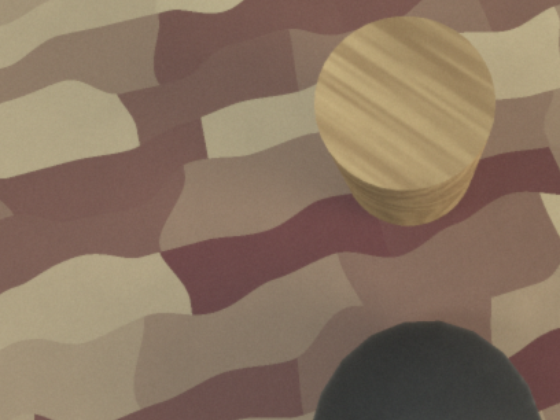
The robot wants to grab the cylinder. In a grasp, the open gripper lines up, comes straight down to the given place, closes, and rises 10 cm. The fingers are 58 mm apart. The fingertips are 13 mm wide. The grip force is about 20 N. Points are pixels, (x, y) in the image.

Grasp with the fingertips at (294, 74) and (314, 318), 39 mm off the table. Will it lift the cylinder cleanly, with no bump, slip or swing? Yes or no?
No
